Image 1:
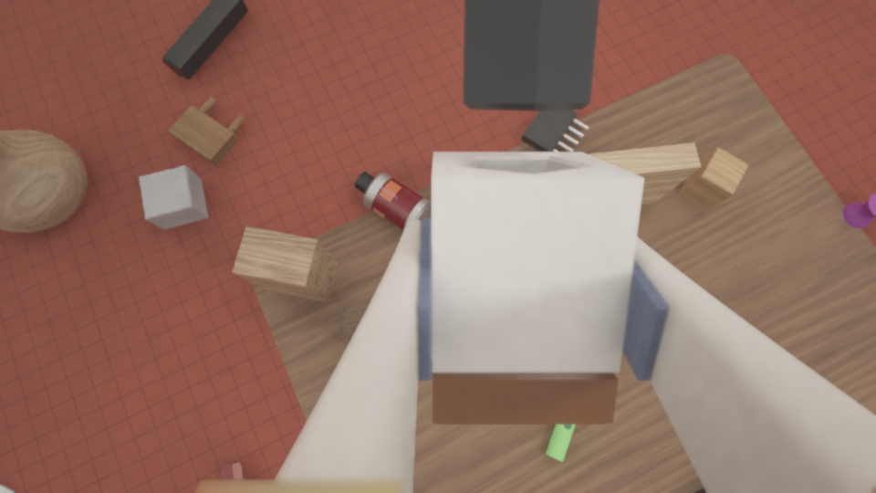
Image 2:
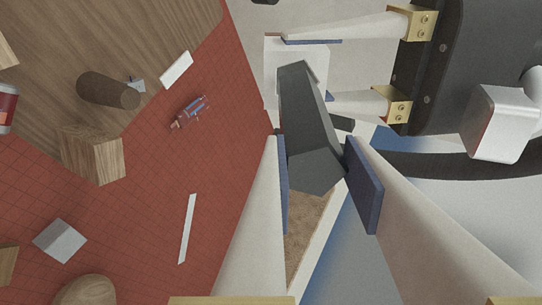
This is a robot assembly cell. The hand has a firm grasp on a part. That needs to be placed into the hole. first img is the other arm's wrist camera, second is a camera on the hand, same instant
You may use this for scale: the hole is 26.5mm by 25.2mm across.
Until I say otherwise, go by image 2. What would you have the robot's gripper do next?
It's lined up and straight, so push it straight in.
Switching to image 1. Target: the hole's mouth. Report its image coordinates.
(520, 162)
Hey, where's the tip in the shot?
(522, 108)
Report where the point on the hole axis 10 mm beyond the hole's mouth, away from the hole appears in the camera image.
(522, 112)
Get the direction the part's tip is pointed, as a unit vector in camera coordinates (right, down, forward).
[0.00, 0.95, 0.30]
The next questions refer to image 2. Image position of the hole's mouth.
(295, 82)
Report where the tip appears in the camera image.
(296, 88)
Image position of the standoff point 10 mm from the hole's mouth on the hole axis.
(296, 88)
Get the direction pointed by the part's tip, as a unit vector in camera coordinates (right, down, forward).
[0.00, -0.55, 0.84]
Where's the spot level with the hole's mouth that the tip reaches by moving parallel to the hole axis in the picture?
(295, 82)
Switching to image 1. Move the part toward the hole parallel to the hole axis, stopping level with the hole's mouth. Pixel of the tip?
(520, 162)
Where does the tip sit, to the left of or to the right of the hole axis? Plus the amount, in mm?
0.0 mm
